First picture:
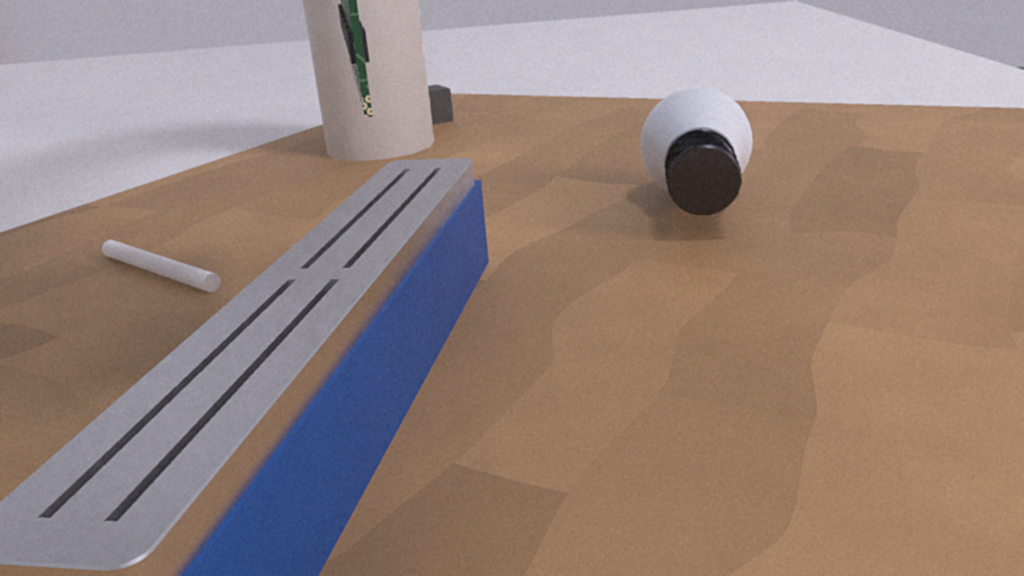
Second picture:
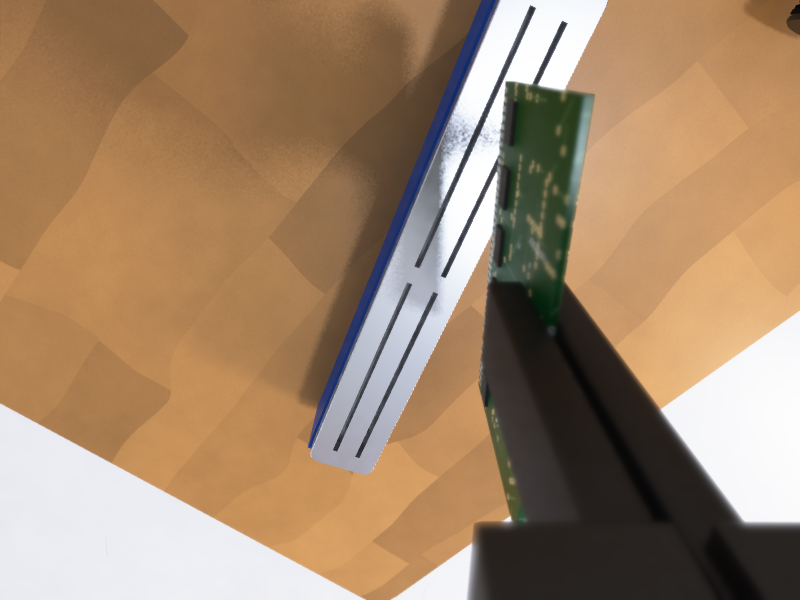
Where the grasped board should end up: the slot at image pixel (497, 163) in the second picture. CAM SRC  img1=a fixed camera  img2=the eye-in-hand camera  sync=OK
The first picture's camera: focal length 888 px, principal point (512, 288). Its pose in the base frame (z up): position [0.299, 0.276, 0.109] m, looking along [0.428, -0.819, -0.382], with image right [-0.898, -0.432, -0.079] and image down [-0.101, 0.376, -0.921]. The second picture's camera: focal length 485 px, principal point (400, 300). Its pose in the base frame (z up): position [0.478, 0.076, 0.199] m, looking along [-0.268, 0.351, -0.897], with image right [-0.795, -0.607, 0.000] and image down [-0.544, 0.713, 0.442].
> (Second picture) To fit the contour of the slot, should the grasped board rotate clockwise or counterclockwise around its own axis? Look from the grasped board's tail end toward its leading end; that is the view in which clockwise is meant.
clockwise
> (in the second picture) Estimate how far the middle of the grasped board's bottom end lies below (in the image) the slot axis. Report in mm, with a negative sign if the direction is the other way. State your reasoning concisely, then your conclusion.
Leading end at (492, 254), slot at (497, 163)
Gap along the axis ≈ 37.8 mm
Pushed straight in, it lands at (473, 214)
Its miss has a component of 51.2 px down in the image
Scale that way ≈ 2.99 px/mm
Offset = 51.2 / 2.99 = 17.1 mm
So: 17.1
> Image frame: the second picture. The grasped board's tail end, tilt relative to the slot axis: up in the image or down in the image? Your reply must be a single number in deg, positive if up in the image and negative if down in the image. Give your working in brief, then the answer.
Leading end at (492, 254)
10 mm back along its center line: (499, 268)
If it were straight, that would be at (499, 268)
The difference has a component of 0.0 px down in the image
At about 3.66 px/mm, that's 0.0 / 3.66 = 0.0 mm
Its tail end leans asin(0.0 / 10) = 0° that way
So: 0
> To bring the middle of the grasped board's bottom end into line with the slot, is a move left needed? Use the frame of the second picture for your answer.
no
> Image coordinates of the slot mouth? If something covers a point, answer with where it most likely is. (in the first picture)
(399, 209)
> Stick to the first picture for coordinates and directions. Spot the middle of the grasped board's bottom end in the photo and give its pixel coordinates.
(359, 84)
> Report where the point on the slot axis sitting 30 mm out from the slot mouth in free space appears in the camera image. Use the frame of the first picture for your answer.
(385, 101)
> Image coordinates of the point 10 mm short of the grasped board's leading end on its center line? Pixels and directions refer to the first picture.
(353, 41)
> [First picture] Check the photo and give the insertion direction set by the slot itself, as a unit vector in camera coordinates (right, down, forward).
[0.08, 0.92, 0.38]
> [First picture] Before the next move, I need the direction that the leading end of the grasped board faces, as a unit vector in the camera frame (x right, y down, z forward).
[0.08, 0.92, 0.38]
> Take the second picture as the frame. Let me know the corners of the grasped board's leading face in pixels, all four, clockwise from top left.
(503, 89), (510, 89), (483, 378), (478, 378)
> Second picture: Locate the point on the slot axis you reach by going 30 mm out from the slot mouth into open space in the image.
(517, 184)
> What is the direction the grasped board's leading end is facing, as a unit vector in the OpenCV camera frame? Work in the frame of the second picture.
[0.00, -0.44, 0.90]
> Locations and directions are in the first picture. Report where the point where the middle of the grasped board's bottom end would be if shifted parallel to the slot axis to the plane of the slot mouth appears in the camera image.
(380, 232)
